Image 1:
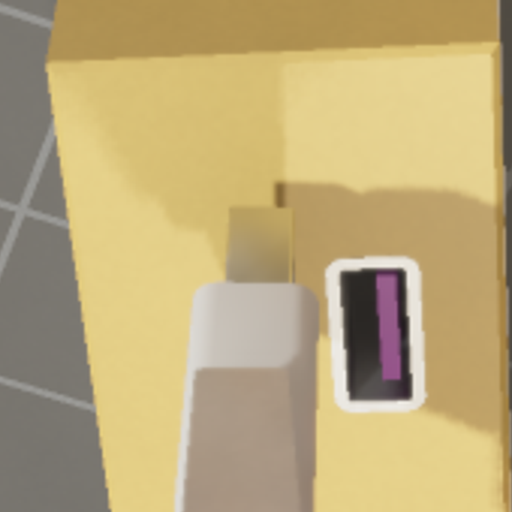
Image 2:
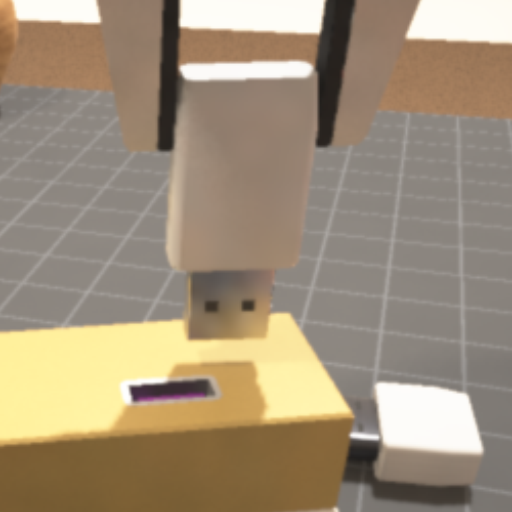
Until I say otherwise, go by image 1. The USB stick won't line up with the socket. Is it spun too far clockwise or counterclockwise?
It's spun 5° too far clockwise.
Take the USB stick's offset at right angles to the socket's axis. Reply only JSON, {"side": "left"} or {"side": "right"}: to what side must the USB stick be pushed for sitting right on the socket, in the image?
{"side": "right"}
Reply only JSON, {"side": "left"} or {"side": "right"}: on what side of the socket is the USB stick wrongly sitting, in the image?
{"side": "left"}
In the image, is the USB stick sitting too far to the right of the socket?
No
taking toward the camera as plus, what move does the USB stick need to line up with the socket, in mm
-8.7 mm
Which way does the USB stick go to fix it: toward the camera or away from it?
Away from the camera, 8.7 mm.
